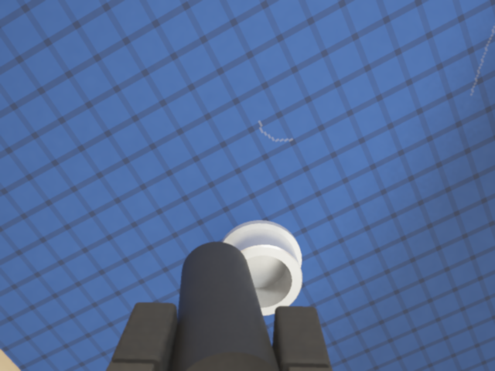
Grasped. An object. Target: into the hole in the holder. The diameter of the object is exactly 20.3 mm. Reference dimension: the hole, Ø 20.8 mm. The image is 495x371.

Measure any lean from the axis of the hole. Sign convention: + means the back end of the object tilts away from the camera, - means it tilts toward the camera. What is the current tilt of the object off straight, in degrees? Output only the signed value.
-4
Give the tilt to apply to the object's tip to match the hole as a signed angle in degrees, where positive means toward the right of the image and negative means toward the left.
+5°
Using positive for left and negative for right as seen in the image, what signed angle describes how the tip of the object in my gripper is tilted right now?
5°
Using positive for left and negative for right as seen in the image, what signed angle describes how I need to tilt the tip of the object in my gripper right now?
-5°
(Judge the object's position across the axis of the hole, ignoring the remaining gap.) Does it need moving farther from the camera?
Yes.
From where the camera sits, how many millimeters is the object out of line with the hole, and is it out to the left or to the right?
15 mm, to the left
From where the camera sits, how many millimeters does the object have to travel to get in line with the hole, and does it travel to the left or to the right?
15 mm, to the right
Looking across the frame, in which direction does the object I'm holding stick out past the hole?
To the left.
